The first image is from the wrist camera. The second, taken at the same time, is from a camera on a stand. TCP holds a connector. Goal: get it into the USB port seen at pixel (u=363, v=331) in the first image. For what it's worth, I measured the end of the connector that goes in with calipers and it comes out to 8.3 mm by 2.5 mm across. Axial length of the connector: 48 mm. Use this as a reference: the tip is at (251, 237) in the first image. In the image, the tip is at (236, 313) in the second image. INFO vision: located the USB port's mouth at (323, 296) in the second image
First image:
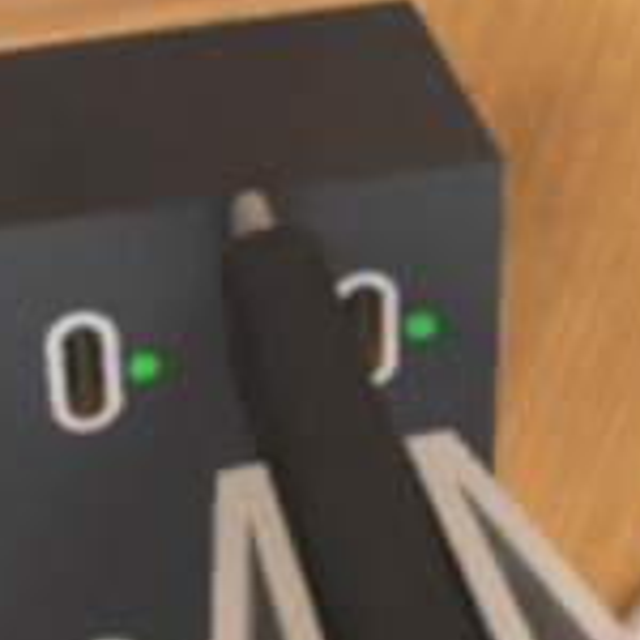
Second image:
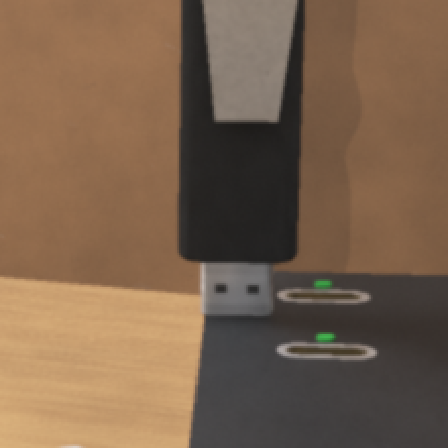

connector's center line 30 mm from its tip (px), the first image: (363, 565)
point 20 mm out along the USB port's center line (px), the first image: (446, 538)
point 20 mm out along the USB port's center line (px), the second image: (329, 131)
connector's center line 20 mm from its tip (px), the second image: (240, 144)
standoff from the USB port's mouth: 0.2 mm
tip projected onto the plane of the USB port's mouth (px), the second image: (236, 314)
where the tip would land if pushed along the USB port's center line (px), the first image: (250, 236)

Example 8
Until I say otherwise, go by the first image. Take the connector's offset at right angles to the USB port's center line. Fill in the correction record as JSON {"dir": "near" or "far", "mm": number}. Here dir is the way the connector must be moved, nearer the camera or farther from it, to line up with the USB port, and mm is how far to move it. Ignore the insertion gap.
{"dir": "far", "mm": 12.0}

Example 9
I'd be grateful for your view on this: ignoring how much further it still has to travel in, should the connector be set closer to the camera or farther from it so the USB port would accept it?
farther

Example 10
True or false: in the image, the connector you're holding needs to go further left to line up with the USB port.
False
